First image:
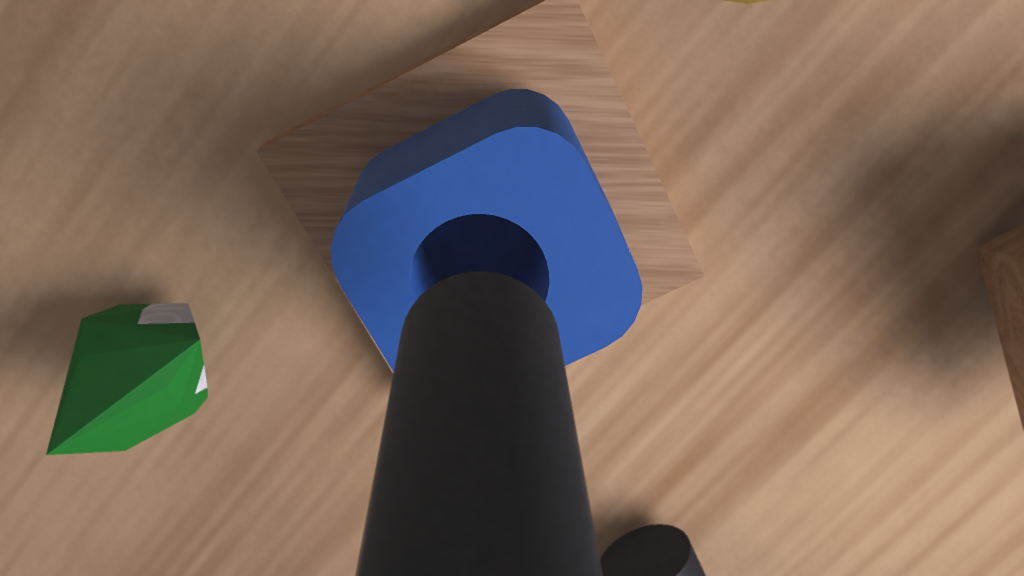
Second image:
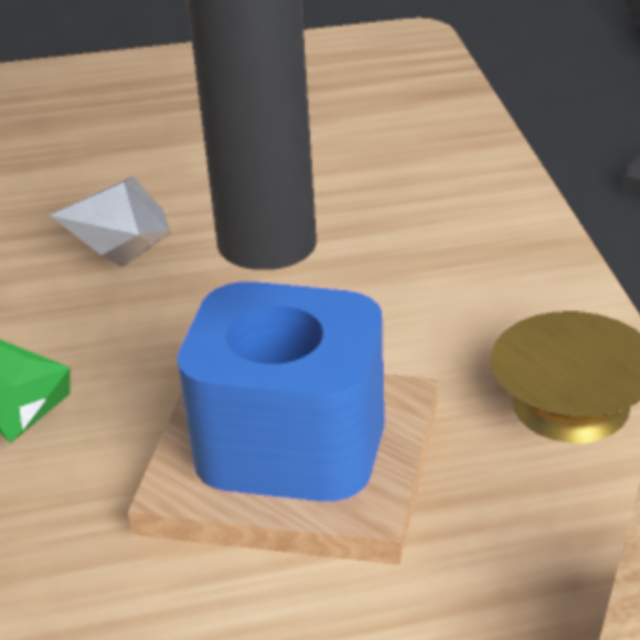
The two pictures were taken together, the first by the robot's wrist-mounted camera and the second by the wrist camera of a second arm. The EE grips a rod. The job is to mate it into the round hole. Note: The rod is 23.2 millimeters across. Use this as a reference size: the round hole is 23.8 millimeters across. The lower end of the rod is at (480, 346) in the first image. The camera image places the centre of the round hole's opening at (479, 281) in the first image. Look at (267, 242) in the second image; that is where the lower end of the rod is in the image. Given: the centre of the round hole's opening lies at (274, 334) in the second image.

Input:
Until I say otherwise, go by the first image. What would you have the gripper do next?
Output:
It's lined up and straight, so push it straight in.
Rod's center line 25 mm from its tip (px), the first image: (479, 433)
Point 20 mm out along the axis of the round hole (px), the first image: (479, 328)
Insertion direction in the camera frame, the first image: [-0.03, -0.37, 0.93]
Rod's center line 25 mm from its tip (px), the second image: (257, 143)
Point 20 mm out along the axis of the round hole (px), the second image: (268, 265)
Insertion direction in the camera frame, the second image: [-0.02, 0.71, 0.71]
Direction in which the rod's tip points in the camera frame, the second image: [-0.02, 0.70, 0.71]
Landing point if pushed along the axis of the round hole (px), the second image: (275, 334)
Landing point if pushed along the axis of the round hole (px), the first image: (480, 280)
